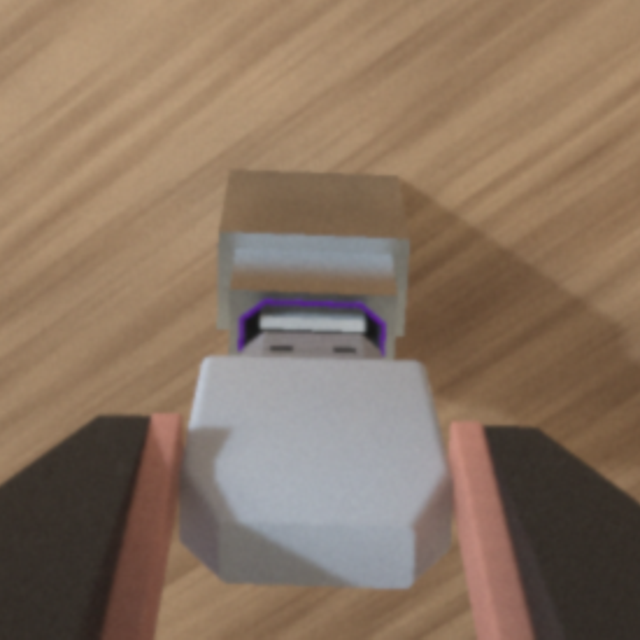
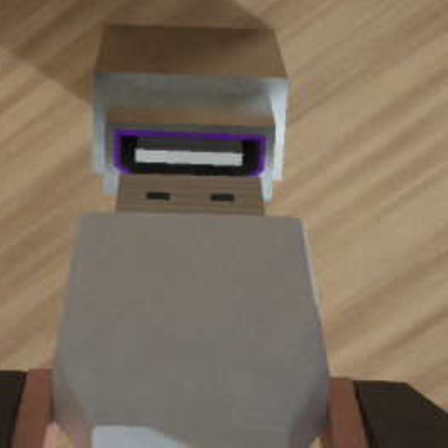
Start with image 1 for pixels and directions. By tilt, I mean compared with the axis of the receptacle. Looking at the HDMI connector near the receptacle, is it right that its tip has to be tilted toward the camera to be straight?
Yes
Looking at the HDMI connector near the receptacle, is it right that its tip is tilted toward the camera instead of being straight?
No
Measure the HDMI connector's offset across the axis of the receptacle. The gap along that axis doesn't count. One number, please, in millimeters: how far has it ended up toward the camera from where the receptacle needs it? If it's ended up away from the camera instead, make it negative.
+0.8 mm
